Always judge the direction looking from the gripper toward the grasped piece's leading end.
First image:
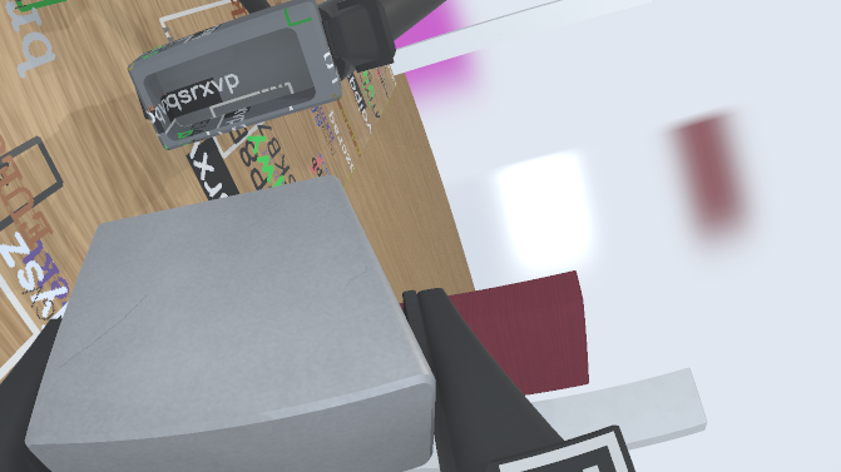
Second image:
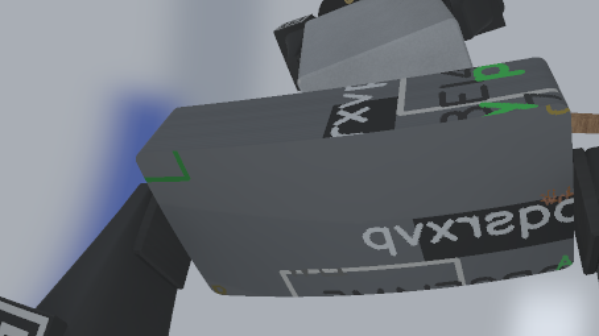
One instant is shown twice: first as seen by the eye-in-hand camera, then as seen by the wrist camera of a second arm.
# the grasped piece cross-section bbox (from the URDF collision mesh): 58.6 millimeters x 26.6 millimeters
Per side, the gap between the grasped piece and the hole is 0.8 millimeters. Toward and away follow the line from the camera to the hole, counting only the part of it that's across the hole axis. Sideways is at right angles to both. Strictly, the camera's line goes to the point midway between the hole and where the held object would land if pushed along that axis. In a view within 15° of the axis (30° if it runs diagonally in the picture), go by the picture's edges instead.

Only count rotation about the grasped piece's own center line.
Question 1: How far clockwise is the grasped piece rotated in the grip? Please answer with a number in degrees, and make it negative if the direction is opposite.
-0.1
